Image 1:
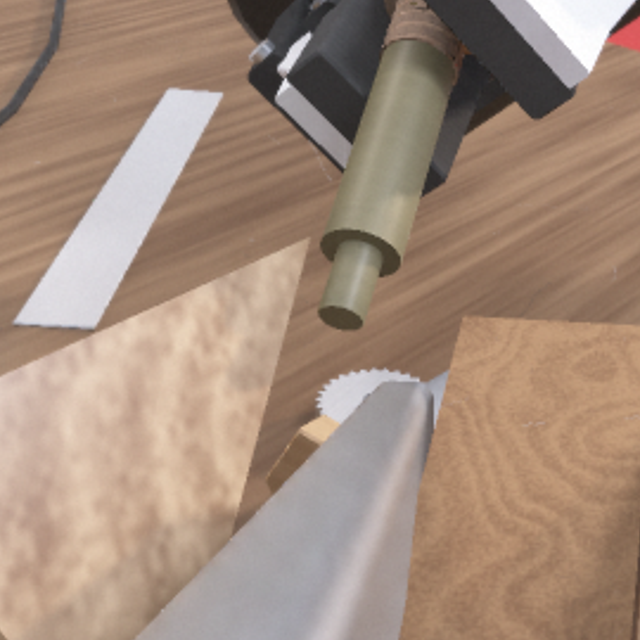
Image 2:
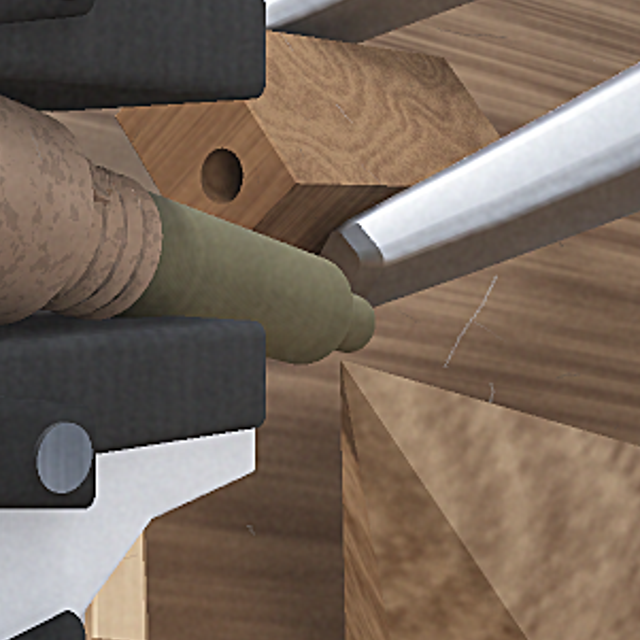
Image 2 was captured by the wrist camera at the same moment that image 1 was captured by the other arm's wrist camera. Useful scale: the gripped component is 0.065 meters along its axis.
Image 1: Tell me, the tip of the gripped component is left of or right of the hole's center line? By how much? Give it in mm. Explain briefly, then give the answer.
Leading end at [340, 318], hole at [528, 363]
Gap along the axis ≈ 1.3 mm
Pushed straight in, it lands at [338, 325]
Its miss has a component of 193.7 px left
Scale that way ≈ 7.97 px/mm
Offset = 193.7 / 7.97 = 24.3 mm
=> 24.3 mm left

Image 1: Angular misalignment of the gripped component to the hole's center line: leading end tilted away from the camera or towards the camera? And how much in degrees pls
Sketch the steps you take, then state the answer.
Leading end at [340, 318]
50 mm back along its center line: [428, 35]
If it were straight, that would be at [419, 100]
The difference has a component of 71.1 px towards the camera
At about 5.52 px/mm, that's 71.1 / 5.52 = 12.9 mm
Its rear end leans asin(12.9 / 50) = 15° that way, so its leading end points away from the camera
=> 15° away
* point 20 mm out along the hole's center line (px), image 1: [547, 261]
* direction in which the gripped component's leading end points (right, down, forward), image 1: [-0.15, 0.83, -0.53]
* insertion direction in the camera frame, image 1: [-0.10, 0.67, -0.73]
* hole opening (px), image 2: [221, 176]
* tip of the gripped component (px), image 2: [350, 324]
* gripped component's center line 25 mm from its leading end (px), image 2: [224, 284]
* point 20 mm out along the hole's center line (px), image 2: [89, 172]
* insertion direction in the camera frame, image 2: [0.59, 0.00, 0.81]
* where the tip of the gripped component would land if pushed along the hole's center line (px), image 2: [357, 323]

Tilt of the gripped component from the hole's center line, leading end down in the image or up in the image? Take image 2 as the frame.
down

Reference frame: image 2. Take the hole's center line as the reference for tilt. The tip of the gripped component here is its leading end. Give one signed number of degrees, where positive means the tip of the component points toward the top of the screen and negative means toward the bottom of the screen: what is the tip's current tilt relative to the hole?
-12
